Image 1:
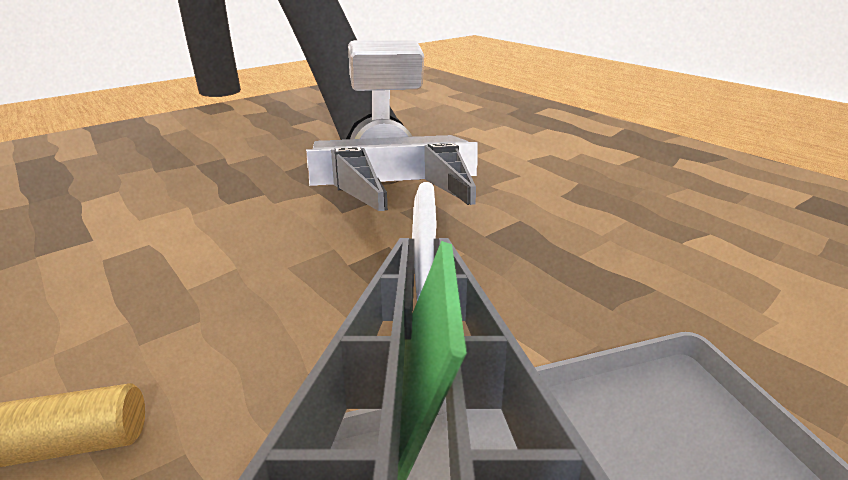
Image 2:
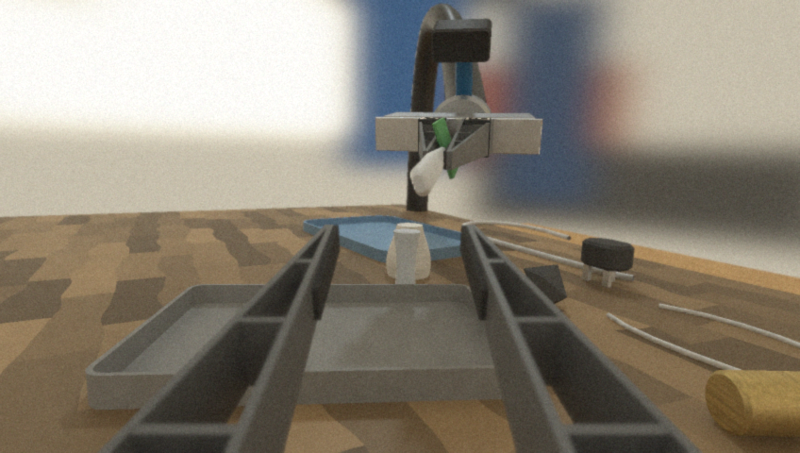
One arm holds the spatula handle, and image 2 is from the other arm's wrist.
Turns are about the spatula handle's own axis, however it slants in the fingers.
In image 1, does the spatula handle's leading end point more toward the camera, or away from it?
Away
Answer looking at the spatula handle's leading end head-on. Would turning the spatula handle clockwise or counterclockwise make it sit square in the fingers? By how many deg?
19 degrees clockwise
